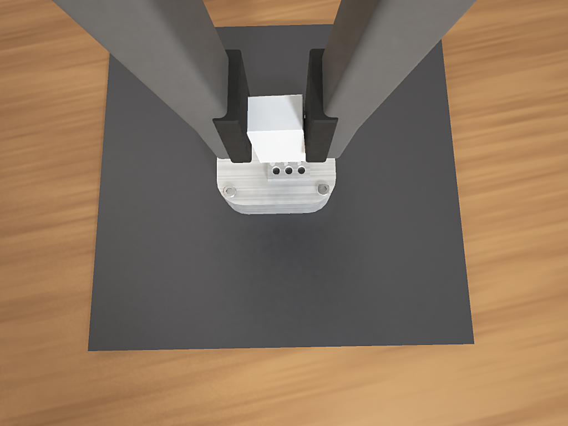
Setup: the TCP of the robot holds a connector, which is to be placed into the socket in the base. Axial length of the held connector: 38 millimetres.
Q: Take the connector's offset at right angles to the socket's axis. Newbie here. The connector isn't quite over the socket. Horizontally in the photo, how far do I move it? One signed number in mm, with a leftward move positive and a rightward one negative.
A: -1 mm
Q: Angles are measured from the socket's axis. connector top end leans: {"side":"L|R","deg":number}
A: {"side":"L","deg":4}
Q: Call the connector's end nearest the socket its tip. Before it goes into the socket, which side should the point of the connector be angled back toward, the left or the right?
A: It should be angled back toward the left.
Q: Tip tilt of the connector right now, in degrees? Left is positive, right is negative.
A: -4°
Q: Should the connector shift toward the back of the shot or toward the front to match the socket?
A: Toward the front
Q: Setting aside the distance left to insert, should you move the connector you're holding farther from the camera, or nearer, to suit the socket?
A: Nearer
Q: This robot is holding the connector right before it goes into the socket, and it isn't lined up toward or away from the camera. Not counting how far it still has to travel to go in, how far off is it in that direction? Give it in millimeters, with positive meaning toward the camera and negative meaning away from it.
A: -1 mm
